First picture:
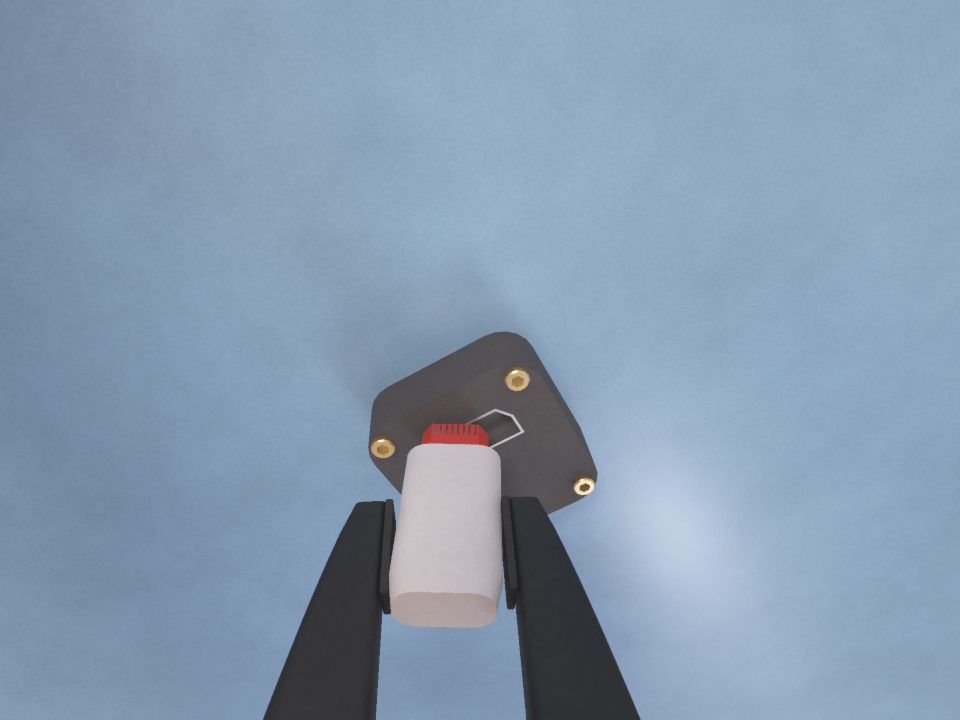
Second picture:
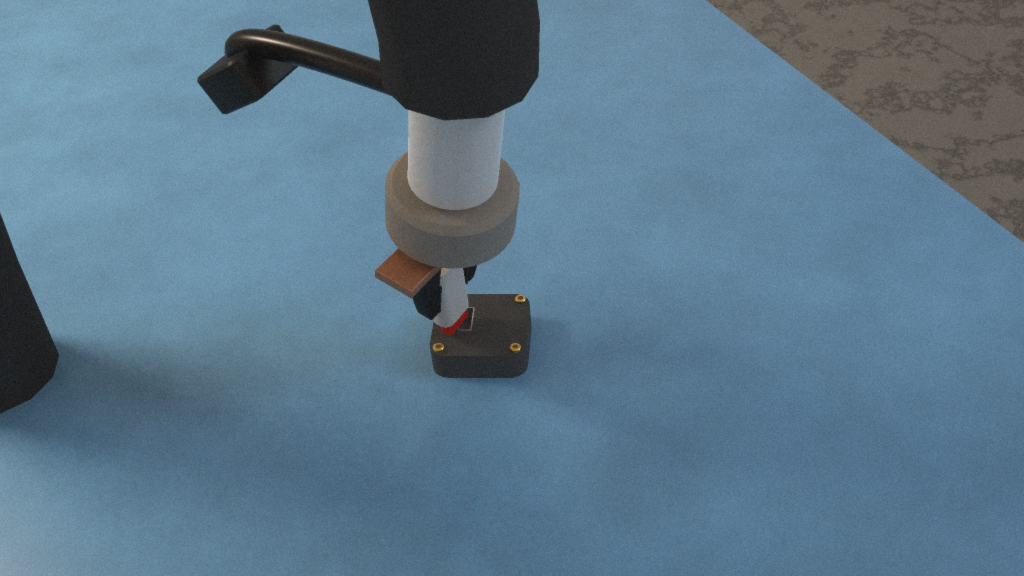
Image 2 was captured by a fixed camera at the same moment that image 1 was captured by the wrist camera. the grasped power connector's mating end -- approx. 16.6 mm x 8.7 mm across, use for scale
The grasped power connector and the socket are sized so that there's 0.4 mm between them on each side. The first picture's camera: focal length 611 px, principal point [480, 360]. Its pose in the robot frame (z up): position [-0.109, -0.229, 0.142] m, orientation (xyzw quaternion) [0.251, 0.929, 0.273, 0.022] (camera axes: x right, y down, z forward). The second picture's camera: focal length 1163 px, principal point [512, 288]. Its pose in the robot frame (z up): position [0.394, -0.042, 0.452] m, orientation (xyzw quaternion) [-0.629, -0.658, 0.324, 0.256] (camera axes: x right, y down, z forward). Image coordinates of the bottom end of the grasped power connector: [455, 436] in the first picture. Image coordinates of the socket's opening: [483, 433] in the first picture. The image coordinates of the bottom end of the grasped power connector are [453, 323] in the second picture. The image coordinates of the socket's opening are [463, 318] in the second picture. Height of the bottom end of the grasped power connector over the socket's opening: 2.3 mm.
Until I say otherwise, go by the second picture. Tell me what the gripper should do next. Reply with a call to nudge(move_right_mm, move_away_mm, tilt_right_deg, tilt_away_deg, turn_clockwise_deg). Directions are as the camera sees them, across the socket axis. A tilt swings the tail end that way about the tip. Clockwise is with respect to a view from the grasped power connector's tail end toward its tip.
nudge(5.8, 4.7, 1, 7, -30)
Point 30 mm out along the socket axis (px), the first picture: [497, 518]
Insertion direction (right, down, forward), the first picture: [-0.10, -0.52, 0.85]
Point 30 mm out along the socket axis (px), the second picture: [457, 278]
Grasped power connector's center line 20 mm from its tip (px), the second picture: [449, 299]
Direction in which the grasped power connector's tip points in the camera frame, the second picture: [0.07, 0.66, 0.75]
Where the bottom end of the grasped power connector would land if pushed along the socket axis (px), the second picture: [453, 326]
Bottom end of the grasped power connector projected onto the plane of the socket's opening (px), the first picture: [455, 431]
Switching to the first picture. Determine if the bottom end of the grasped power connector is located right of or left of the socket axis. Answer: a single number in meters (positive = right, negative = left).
-0.007
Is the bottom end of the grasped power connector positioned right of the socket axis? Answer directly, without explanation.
No
